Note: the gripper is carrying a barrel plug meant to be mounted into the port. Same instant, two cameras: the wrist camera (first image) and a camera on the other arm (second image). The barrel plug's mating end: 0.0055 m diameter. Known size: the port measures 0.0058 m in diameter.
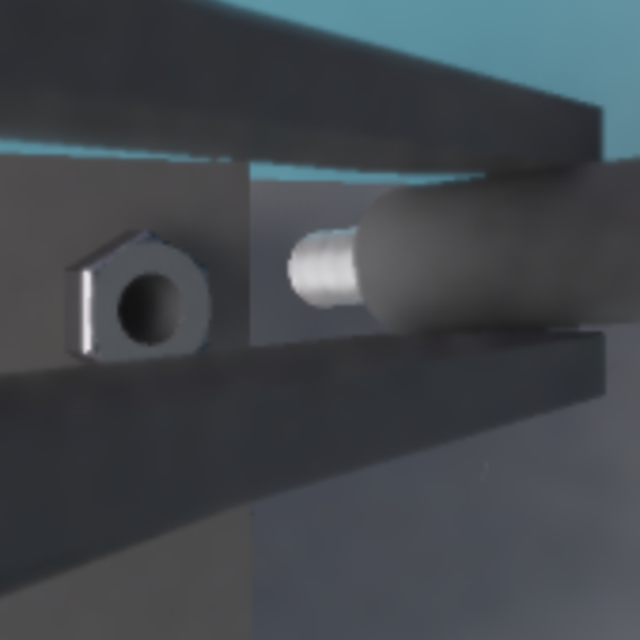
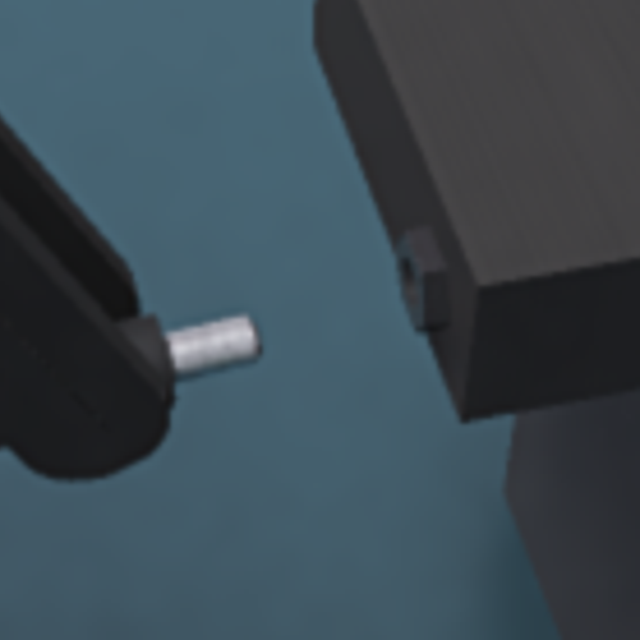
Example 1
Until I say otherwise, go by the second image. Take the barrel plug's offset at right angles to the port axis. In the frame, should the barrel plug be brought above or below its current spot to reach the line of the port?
Above

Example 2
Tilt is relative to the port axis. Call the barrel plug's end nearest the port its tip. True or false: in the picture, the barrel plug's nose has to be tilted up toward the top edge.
False

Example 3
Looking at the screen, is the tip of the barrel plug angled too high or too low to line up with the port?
Too high

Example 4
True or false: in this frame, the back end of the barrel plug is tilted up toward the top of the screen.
False

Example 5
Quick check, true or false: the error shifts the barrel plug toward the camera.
True
